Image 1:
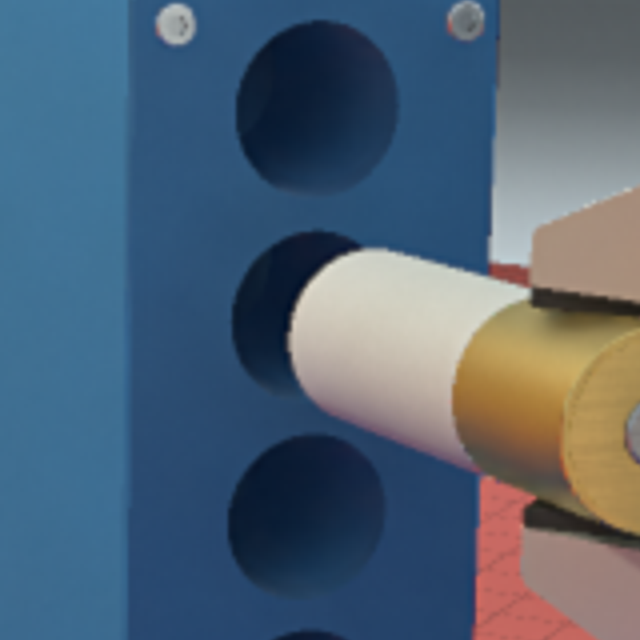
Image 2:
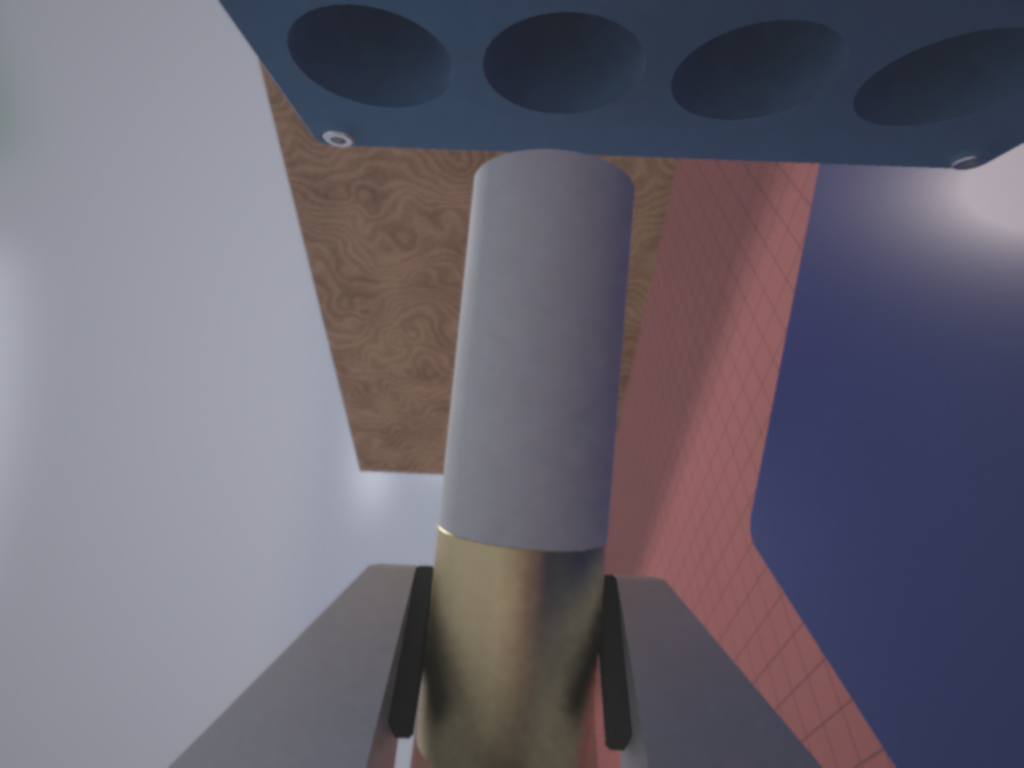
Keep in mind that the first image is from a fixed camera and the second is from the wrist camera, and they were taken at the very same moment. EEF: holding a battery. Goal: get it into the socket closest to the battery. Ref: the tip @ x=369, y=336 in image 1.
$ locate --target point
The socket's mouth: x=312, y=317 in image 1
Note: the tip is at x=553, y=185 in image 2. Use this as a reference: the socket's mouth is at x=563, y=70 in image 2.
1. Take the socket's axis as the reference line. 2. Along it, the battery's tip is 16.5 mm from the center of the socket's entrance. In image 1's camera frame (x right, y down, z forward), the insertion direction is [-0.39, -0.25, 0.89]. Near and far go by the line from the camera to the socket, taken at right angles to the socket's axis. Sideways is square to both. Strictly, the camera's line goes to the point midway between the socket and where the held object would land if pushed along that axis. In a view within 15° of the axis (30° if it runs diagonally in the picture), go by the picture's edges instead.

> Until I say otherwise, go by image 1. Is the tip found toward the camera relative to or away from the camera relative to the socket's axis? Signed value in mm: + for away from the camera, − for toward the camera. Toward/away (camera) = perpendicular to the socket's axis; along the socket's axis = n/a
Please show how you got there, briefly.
Image 1: tip at x=369, y=336, socket at x=312, y=317
Image 2: tip at x=553, y=185, socket at x=563, y=70
Let g be the gap along the axis, d the offset away from image 1's camera, and s the offset downward in image 1
s ≈ -0.9 mm
In image 1 it looks 7.2 mm out along the axis: 0.43 g + 0.91 d = 7.2
In image 2 it looks 13.5 mm out along the axis: 0.84 g - 0.48 d + 0.27 s = 13.5
Solving: g = 16.4 mm, d = 0.1 mm
Final answer: 0.1
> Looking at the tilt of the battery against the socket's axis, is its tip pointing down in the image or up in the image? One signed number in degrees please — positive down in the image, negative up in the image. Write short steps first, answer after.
Tip at x=369, y=336
50 mm back along its center line: x=561, y=400
If it were straight, that would be at x=558, y=425
The difference has a component of 23.6 px up in the image
At about 9.46 px/mm, that's 23.6 / 9.46 = 2.5 mm
Its back end leans asin(2.5 / 50) = 3° that way, so its tip points down in the image
Final answer: 3
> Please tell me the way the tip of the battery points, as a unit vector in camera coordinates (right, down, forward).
[-0.40, -0.20, 0.90]
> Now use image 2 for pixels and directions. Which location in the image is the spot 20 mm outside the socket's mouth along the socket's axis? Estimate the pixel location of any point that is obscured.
x=558, y=213
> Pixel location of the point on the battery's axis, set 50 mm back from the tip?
x=518, y=572
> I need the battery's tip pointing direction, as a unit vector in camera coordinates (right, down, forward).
[0.09, -0.99, 0.09]
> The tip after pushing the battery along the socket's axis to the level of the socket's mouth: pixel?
x=558, y=67
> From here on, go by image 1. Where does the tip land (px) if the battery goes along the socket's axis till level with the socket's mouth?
x=316, y=311
